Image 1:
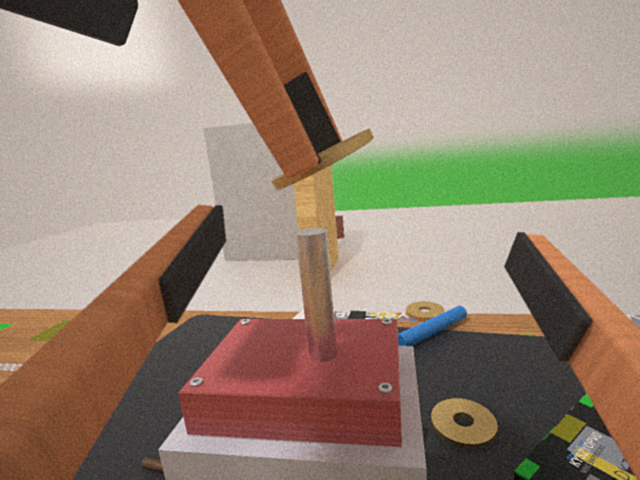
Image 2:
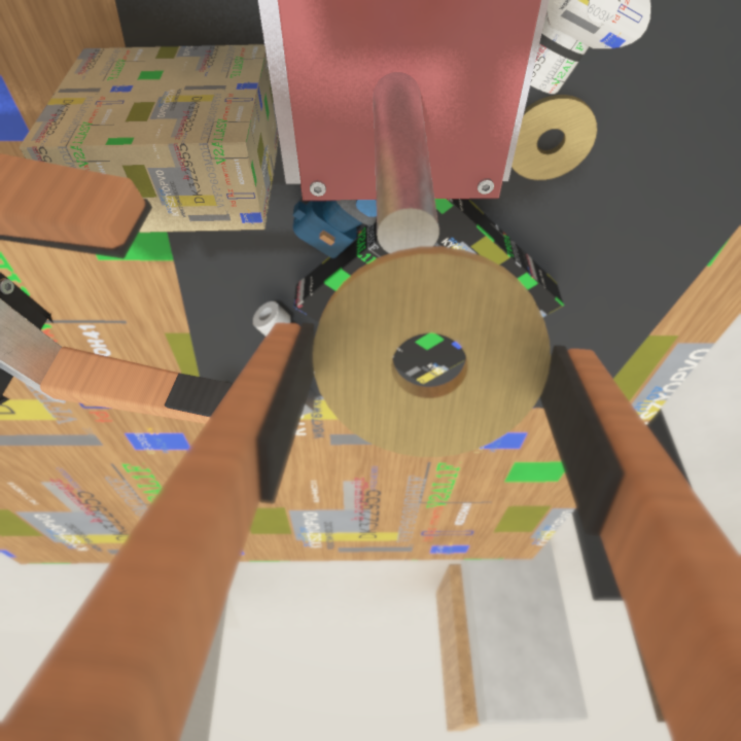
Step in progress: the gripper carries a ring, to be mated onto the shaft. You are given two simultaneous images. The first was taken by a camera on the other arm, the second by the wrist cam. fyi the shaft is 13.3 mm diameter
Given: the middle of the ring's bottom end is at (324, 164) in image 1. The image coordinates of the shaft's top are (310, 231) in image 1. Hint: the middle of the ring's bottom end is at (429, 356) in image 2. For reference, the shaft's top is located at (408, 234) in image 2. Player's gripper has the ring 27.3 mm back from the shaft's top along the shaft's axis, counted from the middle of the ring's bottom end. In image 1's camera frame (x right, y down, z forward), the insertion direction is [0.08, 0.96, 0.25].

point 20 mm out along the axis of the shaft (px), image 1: (306, 184)
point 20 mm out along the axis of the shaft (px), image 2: (413, 302)
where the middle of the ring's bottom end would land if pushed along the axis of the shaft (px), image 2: (419, 260)
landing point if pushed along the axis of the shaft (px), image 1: (329, 229)
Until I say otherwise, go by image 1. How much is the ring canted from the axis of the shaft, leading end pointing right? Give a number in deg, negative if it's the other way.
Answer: 23
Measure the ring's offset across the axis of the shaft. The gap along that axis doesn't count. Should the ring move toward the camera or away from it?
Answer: toward
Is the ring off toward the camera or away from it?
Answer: away
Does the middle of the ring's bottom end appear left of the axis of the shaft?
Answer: no
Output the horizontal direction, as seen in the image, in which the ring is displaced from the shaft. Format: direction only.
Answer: right
